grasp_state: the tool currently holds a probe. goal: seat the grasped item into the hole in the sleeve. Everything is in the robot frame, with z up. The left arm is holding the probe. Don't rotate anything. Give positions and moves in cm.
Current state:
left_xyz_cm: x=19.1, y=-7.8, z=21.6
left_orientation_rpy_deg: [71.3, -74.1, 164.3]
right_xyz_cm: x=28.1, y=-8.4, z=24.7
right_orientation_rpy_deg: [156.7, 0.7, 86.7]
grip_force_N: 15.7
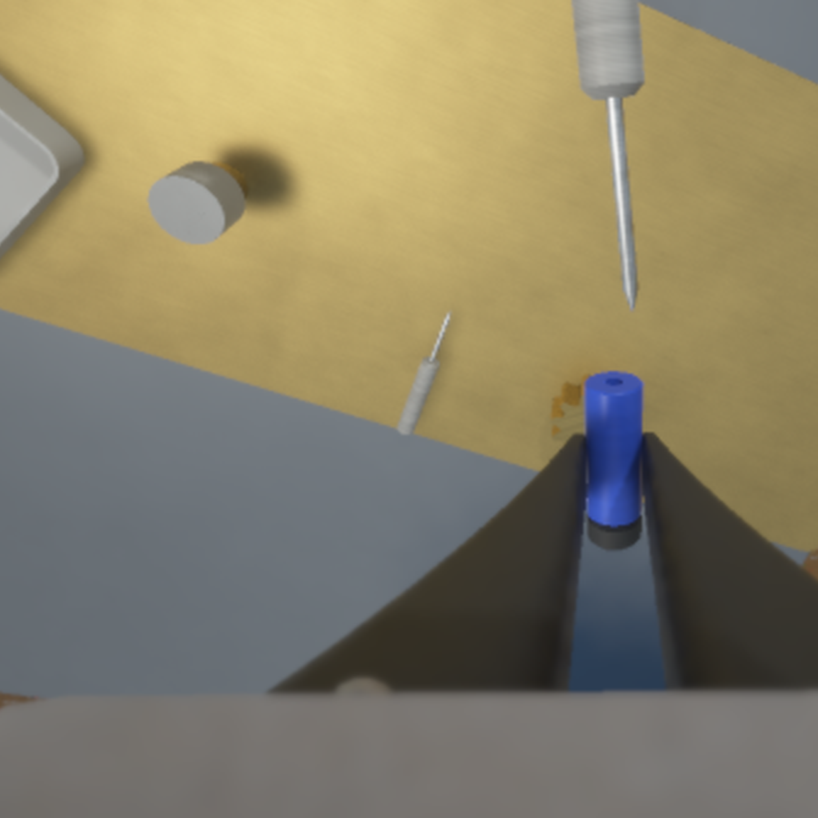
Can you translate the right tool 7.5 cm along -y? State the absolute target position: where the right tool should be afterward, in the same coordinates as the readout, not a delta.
x=28.1, y=-15.9, z=24.7
